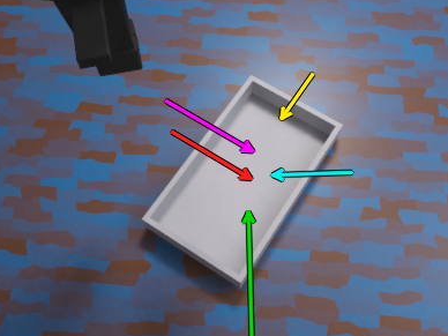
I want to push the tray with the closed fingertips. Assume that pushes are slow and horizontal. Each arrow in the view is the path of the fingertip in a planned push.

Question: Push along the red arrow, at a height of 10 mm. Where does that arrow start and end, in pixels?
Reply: From (172, 132) to (250, 178)

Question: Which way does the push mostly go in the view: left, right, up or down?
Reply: right

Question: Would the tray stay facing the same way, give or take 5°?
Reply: Yes.
